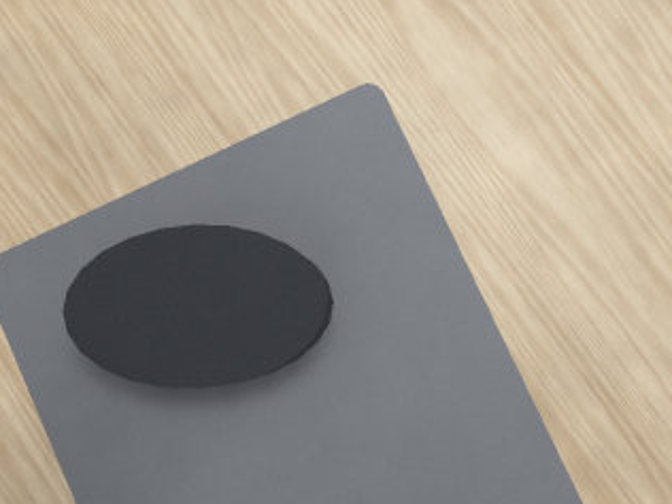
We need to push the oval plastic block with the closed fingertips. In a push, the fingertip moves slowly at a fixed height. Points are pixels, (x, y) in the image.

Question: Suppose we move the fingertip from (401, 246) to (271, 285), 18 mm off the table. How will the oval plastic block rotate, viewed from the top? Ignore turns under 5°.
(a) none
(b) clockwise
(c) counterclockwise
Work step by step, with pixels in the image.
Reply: In the image, it goes mostly left.
The center of mass is at (201, 306).
The push's line passes through the center of mass.
Pushing left, through the center of mass, slides it with almost no turn.
Answer: a
